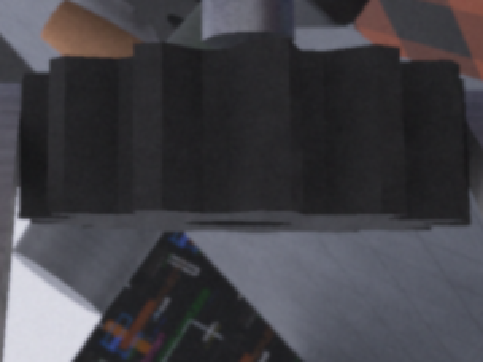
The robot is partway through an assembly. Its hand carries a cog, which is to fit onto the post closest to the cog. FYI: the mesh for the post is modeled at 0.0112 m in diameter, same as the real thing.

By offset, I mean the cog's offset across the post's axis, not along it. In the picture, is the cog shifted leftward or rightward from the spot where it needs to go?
It's shifted leftward.
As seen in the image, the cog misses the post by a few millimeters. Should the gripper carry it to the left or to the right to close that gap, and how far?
To the right, 1.5 mm
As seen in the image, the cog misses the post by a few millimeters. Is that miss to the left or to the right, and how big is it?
To the left, 1.5 mm
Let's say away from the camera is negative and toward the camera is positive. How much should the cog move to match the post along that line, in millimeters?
-1.9 mm
